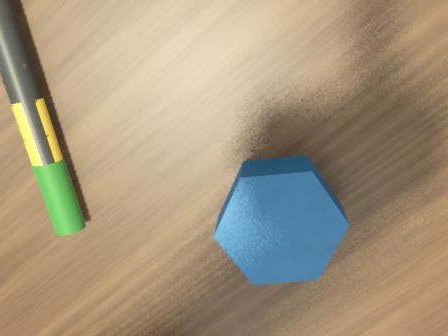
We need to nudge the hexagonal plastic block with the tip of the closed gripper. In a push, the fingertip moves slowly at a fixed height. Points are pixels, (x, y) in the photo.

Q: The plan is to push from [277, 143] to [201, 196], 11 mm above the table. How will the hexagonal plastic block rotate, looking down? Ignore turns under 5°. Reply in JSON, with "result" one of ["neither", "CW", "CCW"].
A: {"result": "CCW"}
